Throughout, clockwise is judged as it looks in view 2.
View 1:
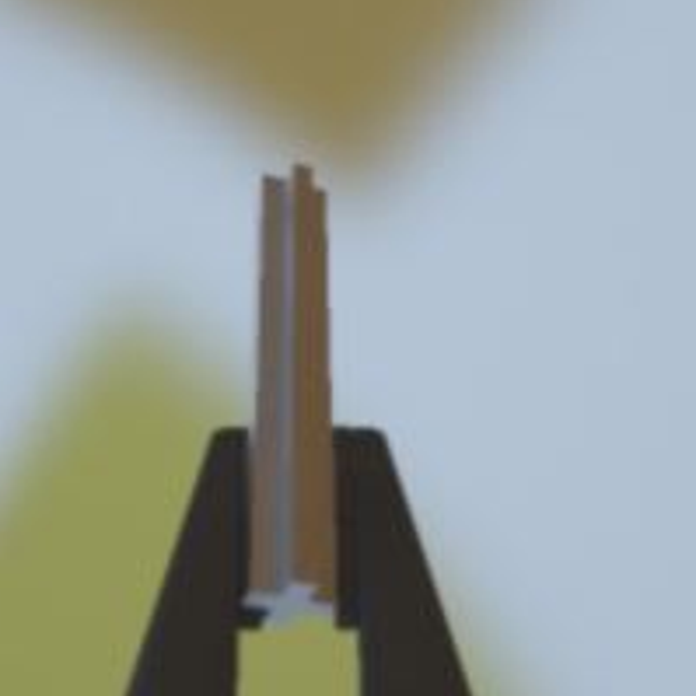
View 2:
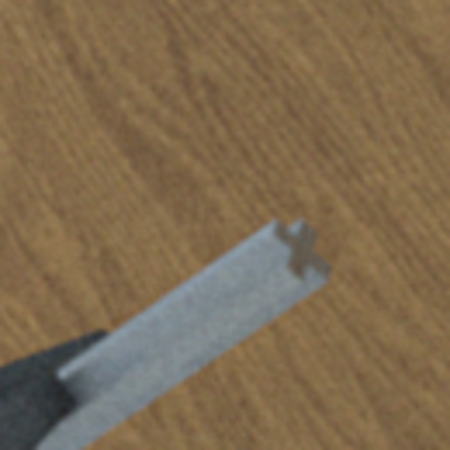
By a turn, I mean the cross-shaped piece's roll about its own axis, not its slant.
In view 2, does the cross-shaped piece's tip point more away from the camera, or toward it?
Toward
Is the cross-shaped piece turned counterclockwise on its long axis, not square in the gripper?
Yes
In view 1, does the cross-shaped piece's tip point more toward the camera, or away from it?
Away
